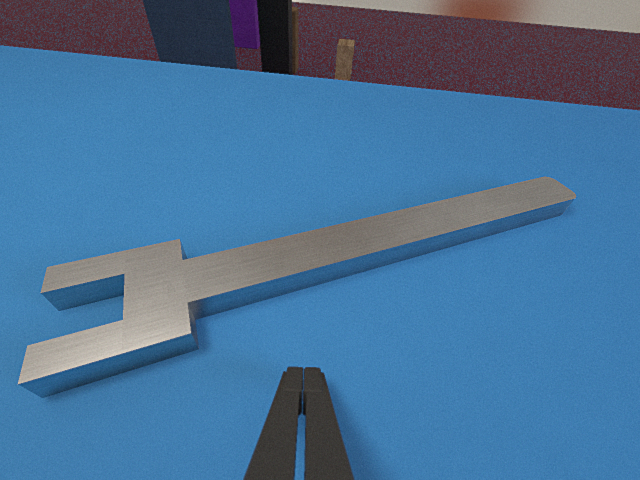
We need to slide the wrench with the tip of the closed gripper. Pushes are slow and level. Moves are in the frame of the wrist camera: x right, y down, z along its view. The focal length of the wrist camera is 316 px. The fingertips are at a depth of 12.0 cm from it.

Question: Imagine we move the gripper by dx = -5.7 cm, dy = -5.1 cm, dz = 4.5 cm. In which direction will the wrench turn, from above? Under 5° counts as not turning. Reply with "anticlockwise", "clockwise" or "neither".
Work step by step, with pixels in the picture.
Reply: The push goes from (303, 377) to (197, 241).
In the picture, it goes mostly up.
The center of mass is at (340, 250).
The push's line passes left of the center of mass.
Pushing up, left of the center of mass, turns it clockwise.
Answer: clockwise
